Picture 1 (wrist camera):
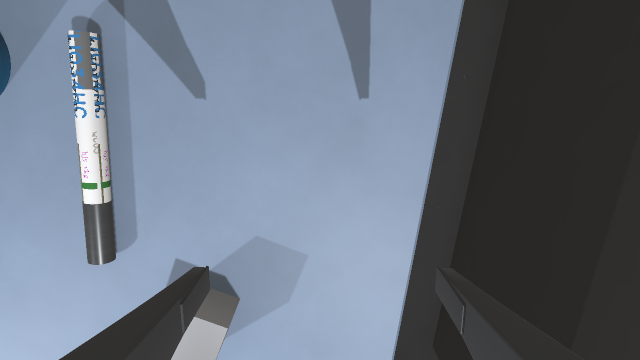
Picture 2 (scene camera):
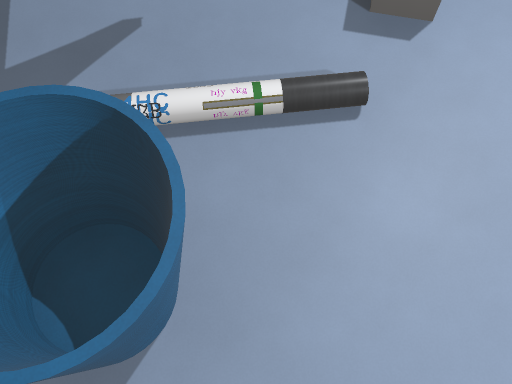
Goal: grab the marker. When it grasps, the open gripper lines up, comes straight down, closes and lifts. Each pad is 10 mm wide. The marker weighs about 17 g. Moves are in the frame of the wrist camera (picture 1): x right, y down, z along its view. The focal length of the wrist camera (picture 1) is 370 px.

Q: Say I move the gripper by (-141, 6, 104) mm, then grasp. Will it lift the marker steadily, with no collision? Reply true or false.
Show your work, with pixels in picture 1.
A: Open fingertips: (40, 243) and (167, 244)
Their height above the table: 9 mm
Way in: clear.
The fingers overlap it by 8 mm from their tips.
Width at the pads: 15 mm
Once gripped, the pads press on it about 5° from head-on.
Weight: about 17 g
Center of mass: (93, 154), 59 mm horizontally from the middle of where it's gripped
The pads can hold that.
Answer: true
